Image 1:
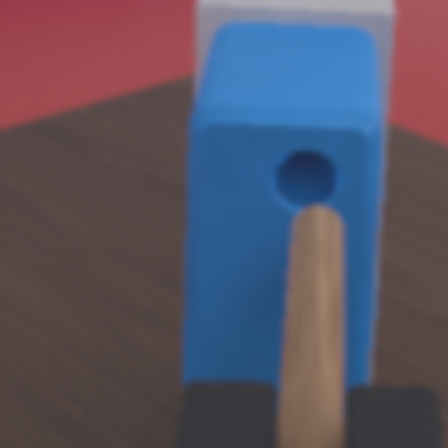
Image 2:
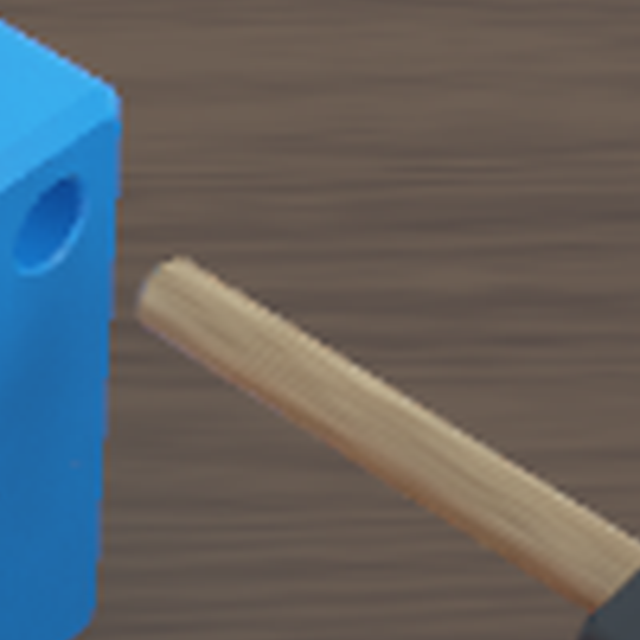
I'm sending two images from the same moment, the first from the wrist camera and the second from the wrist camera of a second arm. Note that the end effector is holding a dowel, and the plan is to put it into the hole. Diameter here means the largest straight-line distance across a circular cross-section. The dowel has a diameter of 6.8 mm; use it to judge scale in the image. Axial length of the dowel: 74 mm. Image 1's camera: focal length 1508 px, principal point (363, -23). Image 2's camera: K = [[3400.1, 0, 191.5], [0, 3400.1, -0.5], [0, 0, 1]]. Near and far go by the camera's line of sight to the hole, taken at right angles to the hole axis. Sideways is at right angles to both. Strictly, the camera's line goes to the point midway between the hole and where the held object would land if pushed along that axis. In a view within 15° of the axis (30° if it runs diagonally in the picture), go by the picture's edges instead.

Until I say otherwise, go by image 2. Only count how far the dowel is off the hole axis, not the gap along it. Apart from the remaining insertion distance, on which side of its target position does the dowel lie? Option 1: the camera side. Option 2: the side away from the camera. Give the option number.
2
